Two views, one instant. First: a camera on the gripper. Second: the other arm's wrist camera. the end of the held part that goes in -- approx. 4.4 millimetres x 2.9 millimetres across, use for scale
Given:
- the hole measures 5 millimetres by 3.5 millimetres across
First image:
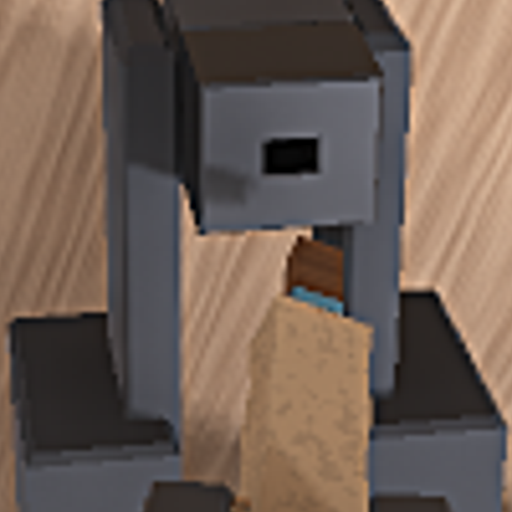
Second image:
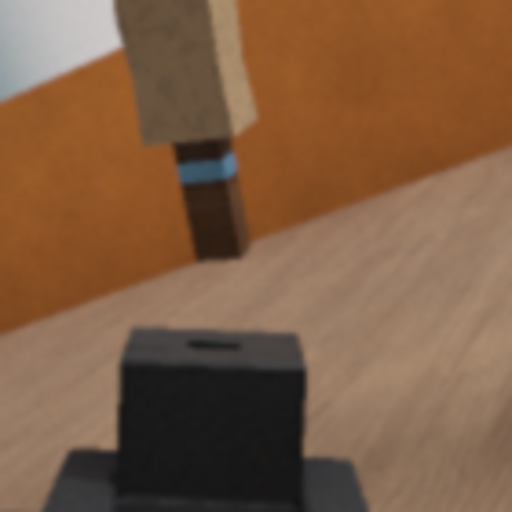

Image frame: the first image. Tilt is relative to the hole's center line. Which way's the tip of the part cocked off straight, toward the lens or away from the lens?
Toward
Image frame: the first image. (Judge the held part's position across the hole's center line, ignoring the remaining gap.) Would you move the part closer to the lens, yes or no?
Yes
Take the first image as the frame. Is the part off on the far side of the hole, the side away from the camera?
Yes
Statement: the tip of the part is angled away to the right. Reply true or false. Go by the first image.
true
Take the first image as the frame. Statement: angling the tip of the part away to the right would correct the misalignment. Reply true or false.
false
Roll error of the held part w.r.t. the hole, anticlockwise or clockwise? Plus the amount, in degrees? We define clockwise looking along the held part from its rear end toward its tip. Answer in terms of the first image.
Can't tell exactly from this view: probably between 42.0 degrees clockwise and 13.0 degrees clockwise. I'd look again from closer, or from another side.
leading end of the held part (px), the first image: (315, 253)
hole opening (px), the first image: (290, 157)
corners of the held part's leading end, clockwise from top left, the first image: (298, 233), (344, 250), (331, 273), (286, 257)
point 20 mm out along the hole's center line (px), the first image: (334, 263)
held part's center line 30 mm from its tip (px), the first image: (302, 486)
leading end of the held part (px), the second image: (224, 256)
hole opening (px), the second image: (214, 344)
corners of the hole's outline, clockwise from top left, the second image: (188, 340), (240, 342), (240, 349), (187, 347)
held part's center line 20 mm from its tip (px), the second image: (181, 38)
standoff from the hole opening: 9.3 mm
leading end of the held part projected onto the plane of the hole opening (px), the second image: (220, 356)
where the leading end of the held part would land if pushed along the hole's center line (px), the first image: (295, 205)
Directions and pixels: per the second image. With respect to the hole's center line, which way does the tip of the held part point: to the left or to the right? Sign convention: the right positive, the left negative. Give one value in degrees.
12.8
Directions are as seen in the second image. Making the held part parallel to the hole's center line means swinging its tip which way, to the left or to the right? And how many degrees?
left, 12.8 degrees
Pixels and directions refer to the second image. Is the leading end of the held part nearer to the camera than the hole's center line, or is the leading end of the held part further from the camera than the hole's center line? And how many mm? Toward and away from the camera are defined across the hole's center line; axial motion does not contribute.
nearer, 5.1 mm
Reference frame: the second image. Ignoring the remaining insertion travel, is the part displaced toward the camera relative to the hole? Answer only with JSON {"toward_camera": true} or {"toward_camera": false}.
{"toward_camera": true}
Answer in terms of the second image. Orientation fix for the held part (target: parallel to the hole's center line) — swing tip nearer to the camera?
yes
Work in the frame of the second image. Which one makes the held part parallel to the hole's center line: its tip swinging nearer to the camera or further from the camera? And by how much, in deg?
nearer, 8.1 degrees
